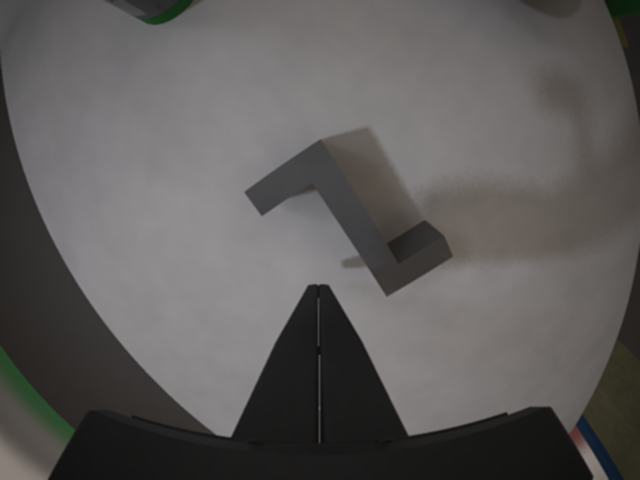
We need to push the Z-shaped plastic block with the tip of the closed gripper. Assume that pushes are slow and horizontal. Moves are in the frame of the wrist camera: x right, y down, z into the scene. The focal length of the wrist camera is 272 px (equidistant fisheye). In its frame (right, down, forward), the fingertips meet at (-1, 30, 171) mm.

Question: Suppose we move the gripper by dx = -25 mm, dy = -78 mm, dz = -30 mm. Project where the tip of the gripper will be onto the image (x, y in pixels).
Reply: (273, 151)

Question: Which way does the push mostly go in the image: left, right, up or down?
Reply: up

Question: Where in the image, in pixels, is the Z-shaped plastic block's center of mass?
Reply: (354, 217)

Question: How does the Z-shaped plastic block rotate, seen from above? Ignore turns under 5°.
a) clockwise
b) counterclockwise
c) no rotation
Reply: a
